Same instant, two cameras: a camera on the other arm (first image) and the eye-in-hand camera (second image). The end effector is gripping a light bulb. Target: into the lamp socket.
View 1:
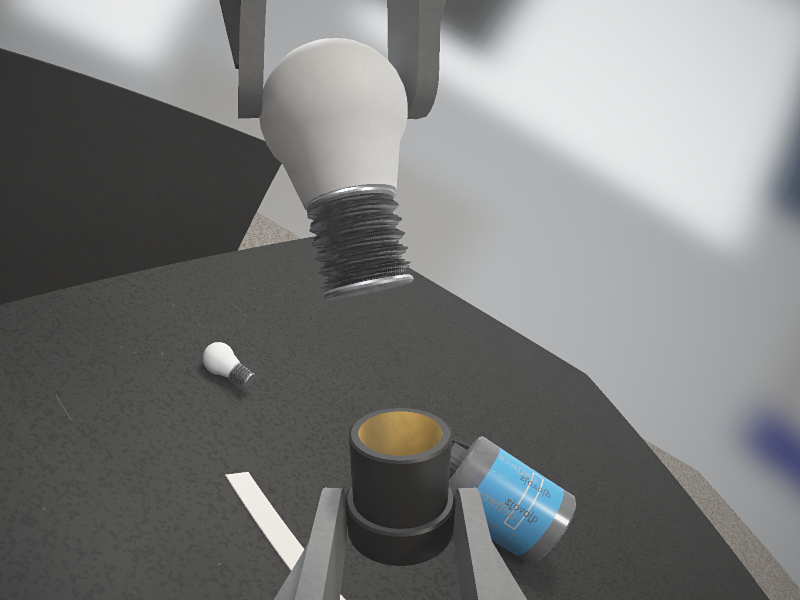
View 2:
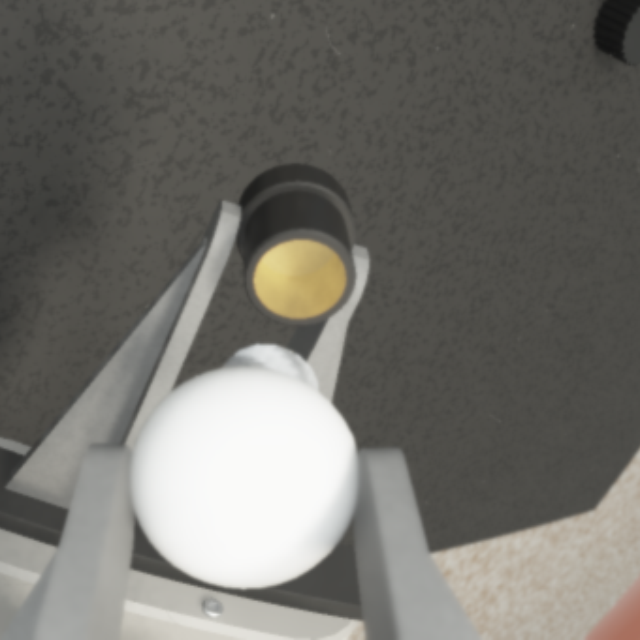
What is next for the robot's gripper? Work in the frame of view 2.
Tilt the light bulb's rear end 4° right and 20° away from the camera, pivoting on its leading end. Shift the light bulb 6 mm right and 2 mm toward the camera. Then guide it straight in.

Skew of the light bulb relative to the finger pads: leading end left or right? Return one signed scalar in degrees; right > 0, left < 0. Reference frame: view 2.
6

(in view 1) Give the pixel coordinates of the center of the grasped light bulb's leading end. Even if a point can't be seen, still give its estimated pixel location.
(369, 291)

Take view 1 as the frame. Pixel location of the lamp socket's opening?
(400, 431)

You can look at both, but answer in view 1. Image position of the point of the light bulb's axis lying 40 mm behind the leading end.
(322, 53)

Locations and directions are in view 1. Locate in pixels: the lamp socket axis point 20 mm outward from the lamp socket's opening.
(400, 323)

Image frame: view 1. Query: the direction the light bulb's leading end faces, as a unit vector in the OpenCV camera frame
[0.20, 0.98, -0.02]

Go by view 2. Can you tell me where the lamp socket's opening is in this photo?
(300, 280)

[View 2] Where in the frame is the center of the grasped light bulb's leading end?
(266, 391)

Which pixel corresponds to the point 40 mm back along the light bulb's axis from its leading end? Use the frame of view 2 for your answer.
(231, 525)

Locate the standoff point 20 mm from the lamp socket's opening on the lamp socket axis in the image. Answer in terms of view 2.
(307, 351)

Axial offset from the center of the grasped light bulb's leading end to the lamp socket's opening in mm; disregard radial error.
26 mm

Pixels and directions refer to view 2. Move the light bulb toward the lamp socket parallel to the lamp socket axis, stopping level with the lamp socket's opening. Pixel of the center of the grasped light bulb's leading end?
(264, 291)

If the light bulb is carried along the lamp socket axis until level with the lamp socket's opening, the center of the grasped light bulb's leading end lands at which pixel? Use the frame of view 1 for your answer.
(372, 444)
